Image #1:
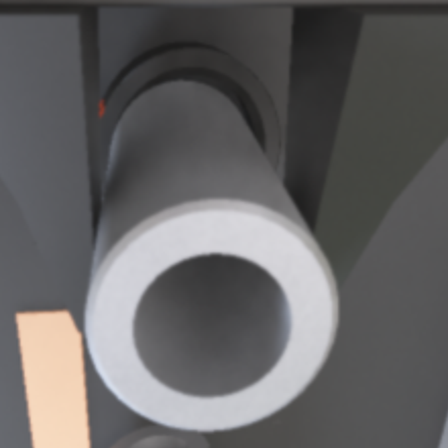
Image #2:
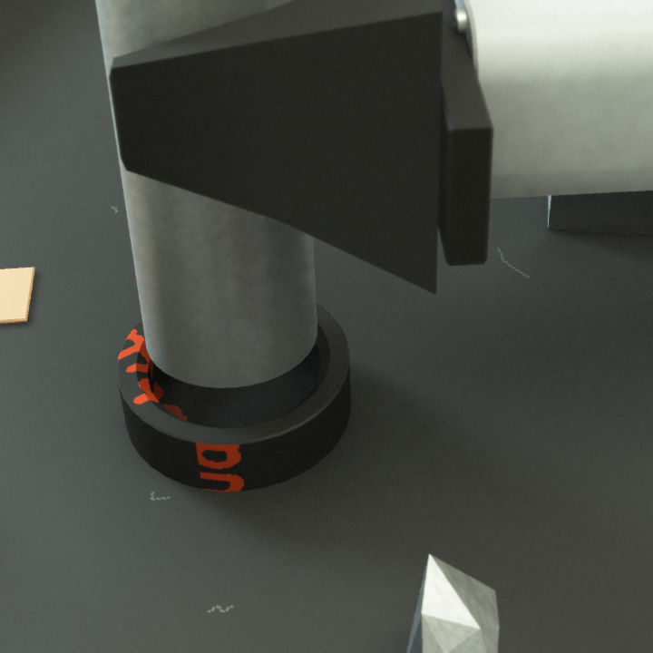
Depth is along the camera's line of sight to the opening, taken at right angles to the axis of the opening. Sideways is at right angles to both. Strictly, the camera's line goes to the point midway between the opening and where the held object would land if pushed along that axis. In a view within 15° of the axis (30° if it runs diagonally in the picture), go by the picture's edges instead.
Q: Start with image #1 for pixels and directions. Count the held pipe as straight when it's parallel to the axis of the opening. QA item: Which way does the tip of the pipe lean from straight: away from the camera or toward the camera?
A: The tip leans 3° away from the camera.
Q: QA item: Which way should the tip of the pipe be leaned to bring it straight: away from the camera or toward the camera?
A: The tip should be leaned 3° toward the camera.
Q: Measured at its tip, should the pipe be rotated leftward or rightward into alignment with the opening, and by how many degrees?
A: Leftward, 4°
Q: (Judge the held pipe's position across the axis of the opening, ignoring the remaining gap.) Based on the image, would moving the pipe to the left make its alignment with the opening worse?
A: Yes
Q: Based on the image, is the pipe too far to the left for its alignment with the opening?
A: Yes
